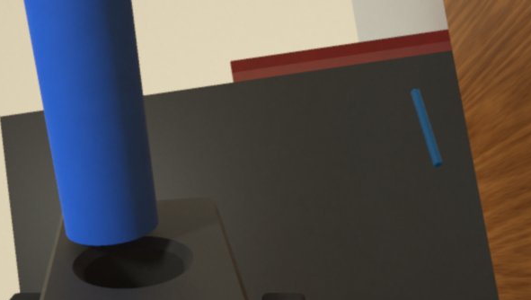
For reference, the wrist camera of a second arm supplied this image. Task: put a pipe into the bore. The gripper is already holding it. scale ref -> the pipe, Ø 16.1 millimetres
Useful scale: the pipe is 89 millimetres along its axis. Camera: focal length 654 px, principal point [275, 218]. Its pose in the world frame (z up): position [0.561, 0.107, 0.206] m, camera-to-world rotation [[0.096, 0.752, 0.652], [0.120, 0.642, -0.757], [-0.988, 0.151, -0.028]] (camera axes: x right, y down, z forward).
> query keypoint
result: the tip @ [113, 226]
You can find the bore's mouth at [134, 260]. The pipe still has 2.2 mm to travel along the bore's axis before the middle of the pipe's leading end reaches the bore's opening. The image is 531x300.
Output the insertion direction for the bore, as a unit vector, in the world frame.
[0.94, 0.30, 0.14]

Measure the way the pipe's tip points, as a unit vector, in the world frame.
[0.95, 0.31, 0.08]

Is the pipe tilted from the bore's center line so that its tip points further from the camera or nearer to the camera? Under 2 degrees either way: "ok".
ok

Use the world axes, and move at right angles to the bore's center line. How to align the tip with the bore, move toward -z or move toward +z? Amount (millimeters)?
5 mm -z

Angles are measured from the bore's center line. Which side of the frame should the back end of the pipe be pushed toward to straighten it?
Right

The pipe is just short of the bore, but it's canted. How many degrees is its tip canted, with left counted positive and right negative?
-3°

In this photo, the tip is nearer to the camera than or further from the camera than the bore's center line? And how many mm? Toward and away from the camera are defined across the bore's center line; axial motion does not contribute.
10 mm further

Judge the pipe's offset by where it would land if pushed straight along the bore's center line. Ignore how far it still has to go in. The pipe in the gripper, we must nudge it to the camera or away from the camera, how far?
To the camera, 10 mm.
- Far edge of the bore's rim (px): [131, 240]
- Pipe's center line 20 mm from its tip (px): [96, 115]
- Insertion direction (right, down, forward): [-0.01, 0.92, 0.38]
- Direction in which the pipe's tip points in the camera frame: [0.05, 0.92, 0.38]
